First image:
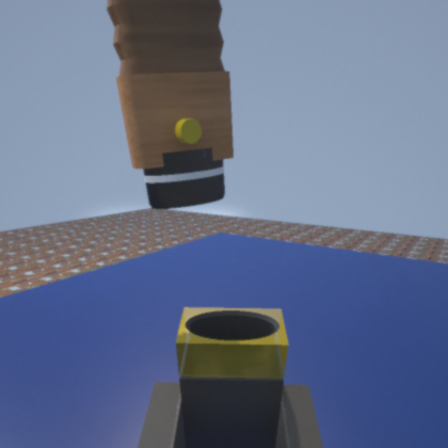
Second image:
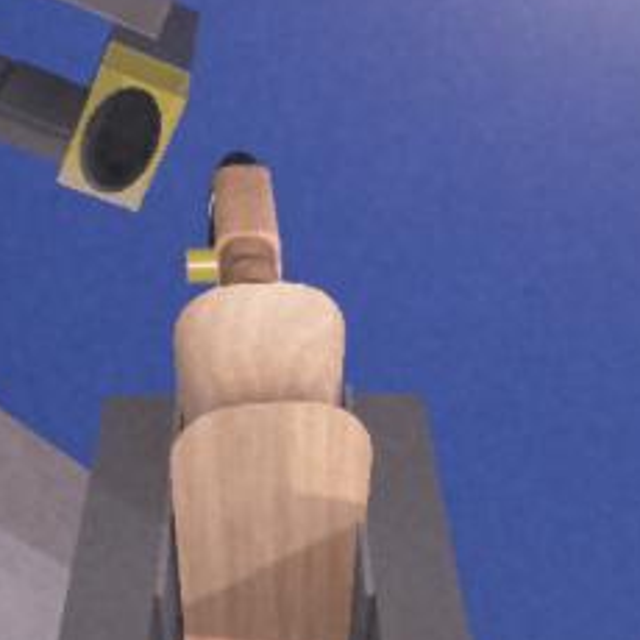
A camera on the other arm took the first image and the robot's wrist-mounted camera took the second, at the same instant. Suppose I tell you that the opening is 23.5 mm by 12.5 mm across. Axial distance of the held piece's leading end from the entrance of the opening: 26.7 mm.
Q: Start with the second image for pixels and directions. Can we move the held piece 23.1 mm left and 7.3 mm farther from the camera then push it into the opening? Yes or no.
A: No. Tilt the held piece's back end 3.3° left and 3.1° farther from the camera, pivoting on its tip. Turn it 24.5° clockwise, as seen from its back end. Then make that move, and guide it straight in.

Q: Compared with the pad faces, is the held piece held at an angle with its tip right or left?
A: Left

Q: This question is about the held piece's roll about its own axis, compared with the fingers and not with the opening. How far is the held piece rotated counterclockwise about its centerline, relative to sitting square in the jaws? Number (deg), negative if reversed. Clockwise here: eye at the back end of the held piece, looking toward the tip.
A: 0.0
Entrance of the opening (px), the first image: (232, 324)
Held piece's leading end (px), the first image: (188, 202)
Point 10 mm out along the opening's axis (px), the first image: (232, 292)
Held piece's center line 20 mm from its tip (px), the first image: (179, 119)
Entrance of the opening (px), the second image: (119, 142)
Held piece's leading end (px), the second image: (239, 205)
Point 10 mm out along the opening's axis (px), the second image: (112, 168)
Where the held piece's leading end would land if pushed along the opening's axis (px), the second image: (242, 129)
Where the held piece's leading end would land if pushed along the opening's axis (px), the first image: (193, 287)
